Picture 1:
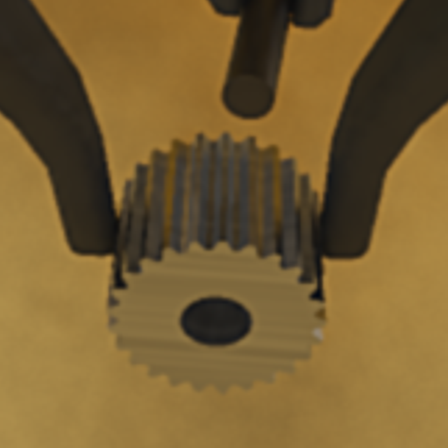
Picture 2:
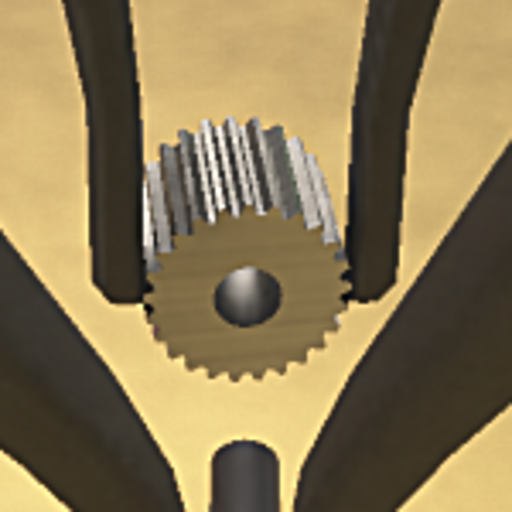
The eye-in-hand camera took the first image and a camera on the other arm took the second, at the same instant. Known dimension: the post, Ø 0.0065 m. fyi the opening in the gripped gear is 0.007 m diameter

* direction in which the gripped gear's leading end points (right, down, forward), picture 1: [0.03, -0.71, 0.70]
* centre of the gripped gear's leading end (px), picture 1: (219, 211)
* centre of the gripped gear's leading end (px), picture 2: (247, 298)

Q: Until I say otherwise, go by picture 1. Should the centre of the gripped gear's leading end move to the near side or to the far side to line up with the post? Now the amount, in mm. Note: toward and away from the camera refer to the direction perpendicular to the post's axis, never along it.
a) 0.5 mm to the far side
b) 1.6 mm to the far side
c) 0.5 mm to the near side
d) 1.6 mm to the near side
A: b

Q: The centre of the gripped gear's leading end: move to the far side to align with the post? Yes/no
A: yes
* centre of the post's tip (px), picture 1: (248, 97)
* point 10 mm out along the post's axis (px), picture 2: (245, 394)
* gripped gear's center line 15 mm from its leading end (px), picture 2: (230, 212)
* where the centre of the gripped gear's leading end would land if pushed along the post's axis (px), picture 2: (247, 452)
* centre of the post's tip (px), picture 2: (245, 466)
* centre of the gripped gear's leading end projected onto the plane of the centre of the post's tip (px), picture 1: (247, 86)
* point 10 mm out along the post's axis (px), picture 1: (236, 149)
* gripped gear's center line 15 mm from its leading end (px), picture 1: (216, 315)

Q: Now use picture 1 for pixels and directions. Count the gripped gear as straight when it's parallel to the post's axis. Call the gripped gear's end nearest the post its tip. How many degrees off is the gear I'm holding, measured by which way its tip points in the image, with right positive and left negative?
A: -7°

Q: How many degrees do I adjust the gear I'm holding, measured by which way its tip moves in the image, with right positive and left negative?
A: 7°

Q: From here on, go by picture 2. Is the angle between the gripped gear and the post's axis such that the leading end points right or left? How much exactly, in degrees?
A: right, 7°

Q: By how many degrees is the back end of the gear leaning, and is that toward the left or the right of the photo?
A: 7°, toward the left.
